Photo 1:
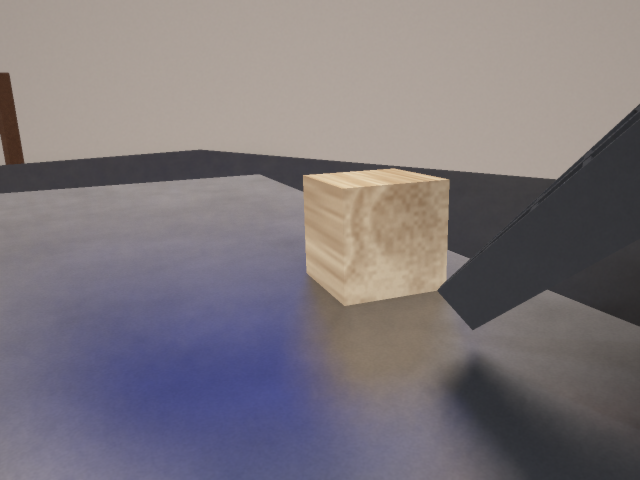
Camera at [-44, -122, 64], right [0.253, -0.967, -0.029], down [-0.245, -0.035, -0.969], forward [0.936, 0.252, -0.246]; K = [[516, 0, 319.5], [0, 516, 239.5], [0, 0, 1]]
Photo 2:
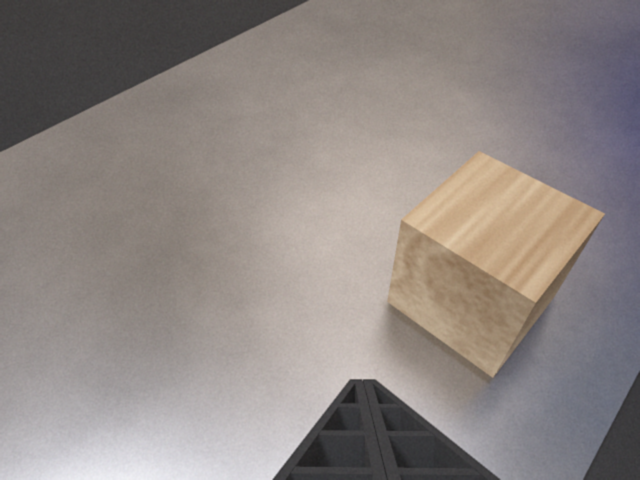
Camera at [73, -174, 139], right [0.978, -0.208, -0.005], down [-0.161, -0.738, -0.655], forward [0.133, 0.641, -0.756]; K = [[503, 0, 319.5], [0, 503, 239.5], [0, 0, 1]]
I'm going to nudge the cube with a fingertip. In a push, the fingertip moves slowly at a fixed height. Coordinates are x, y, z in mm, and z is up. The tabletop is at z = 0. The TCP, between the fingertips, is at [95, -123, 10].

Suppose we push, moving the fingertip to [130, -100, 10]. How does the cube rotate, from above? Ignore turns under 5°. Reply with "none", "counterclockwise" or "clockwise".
none

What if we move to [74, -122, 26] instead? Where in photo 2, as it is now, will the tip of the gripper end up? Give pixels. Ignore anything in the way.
[280, 389]
